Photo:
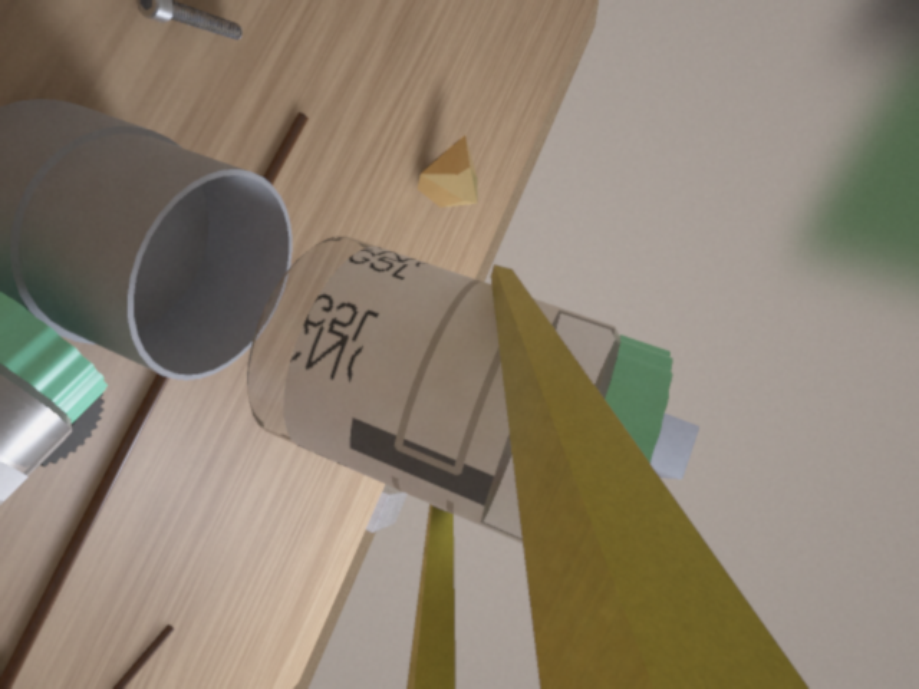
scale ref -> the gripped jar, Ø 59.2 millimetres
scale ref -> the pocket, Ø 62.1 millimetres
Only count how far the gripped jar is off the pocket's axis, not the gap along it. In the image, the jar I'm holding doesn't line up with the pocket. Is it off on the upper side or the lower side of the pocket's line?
lower

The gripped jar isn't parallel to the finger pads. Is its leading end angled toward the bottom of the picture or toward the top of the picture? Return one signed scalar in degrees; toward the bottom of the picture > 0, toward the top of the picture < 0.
+1
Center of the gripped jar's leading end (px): (312, 334)
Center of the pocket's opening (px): (224, 279)
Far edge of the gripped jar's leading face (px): (348, 347)
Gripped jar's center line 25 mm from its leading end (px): (390, 364)

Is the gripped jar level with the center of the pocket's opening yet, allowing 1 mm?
No
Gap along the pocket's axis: 33.6 mm
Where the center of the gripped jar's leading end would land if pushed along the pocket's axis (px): (217, 295)
